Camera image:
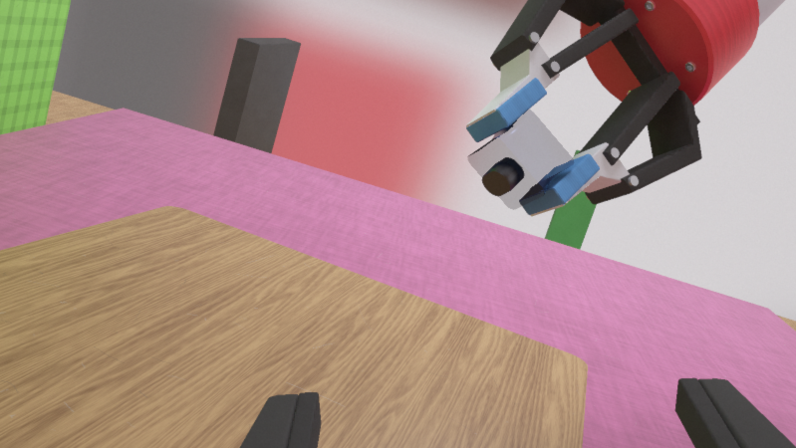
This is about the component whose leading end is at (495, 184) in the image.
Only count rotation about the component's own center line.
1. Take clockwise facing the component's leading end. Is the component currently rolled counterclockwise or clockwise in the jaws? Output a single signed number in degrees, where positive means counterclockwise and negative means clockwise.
+5
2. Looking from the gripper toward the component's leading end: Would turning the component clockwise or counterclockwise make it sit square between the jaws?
counterclockwise
